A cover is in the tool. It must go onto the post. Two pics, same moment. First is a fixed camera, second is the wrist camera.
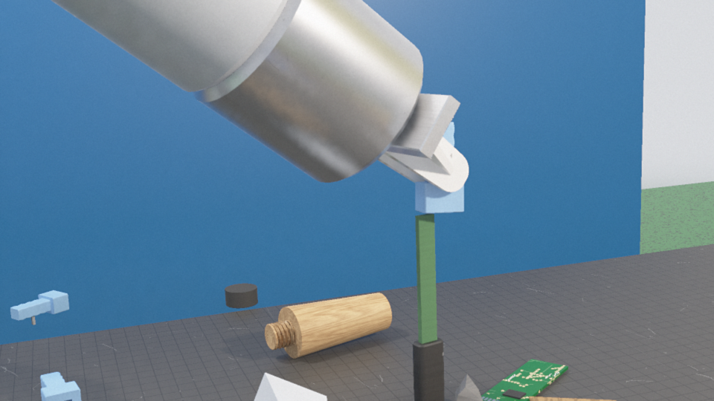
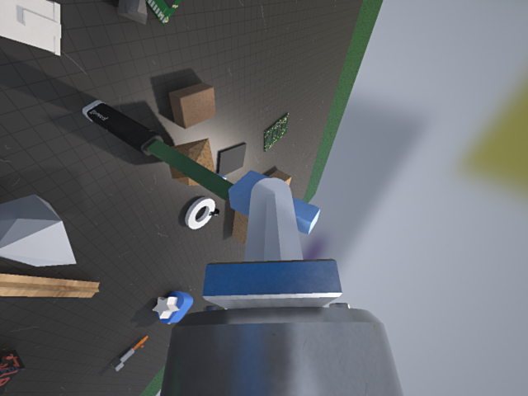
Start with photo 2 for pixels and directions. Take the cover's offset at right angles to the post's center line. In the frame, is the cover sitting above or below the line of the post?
Above

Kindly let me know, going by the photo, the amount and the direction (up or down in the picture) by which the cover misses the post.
Up, 4.2 mm

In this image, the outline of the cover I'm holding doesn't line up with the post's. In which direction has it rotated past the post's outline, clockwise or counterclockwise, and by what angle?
Clockwise, 15°.

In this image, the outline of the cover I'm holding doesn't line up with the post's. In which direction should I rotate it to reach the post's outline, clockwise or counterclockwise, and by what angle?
Counterclockwise, 15°.

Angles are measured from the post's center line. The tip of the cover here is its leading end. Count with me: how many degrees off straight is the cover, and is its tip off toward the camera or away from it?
2 degrees, away from the camera.

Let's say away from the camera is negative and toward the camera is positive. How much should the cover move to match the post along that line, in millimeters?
+4.5 mm

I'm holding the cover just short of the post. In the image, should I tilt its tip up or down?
Up

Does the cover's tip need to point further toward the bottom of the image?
No

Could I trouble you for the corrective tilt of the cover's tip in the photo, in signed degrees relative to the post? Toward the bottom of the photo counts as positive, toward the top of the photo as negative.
-5°

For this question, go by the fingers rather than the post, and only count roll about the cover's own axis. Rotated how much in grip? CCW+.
-15°

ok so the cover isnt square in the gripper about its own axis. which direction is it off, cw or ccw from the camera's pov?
cw
